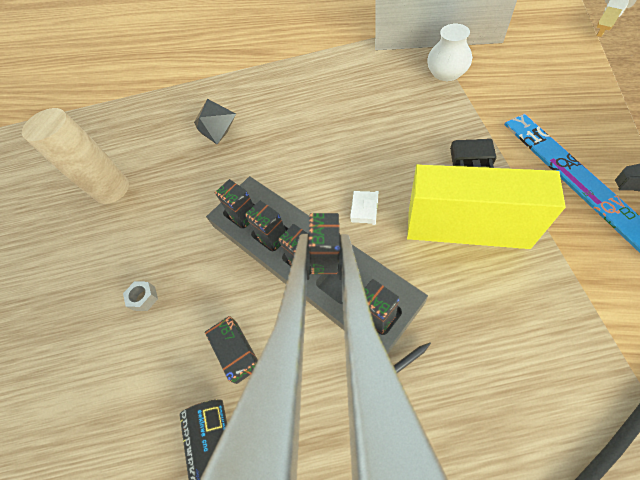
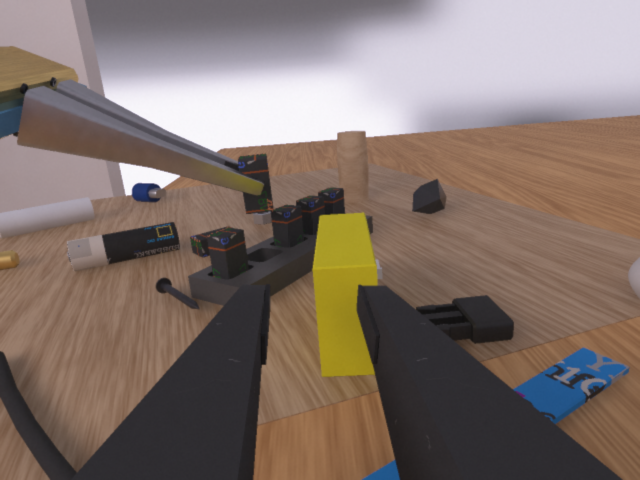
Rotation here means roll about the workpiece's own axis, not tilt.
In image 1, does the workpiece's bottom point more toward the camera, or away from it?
Away
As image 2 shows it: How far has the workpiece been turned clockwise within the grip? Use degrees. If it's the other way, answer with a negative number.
0
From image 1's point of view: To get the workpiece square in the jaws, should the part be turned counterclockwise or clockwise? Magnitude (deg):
0°
